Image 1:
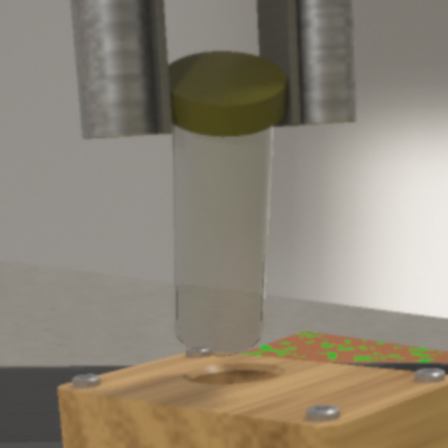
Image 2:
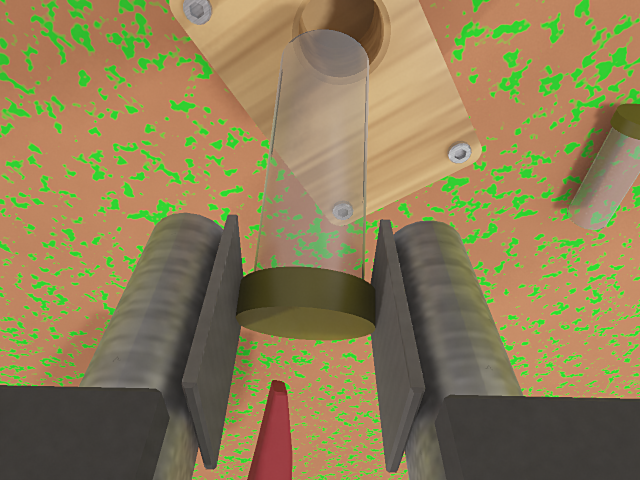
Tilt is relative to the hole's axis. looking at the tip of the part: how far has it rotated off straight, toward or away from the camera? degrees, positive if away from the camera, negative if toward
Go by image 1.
+27°
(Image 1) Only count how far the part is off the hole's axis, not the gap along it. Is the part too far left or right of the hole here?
left
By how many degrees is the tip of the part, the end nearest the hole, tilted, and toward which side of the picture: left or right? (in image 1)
4° to the left
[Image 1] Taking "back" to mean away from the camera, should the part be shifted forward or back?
back
